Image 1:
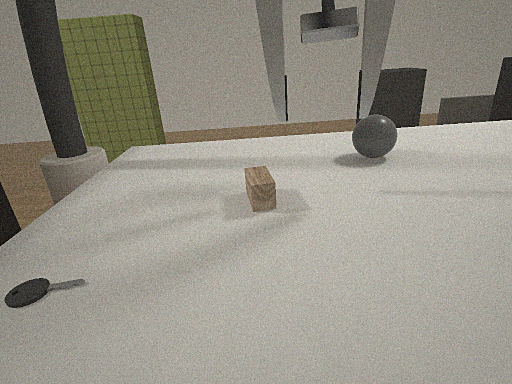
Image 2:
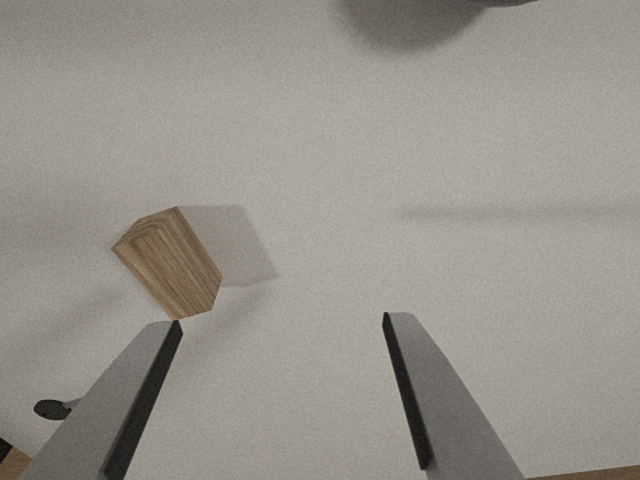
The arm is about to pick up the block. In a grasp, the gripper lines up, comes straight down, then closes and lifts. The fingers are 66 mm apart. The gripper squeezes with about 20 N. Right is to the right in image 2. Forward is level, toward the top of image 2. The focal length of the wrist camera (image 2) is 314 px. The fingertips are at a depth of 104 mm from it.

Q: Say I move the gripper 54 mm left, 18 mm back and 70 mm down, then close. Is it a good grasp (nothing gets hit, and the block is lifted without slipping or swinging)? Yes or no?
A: Yes

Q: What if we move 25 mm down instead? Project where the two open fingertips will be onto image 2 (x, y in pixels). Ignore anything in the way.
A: (202, 277) and (369, 271)
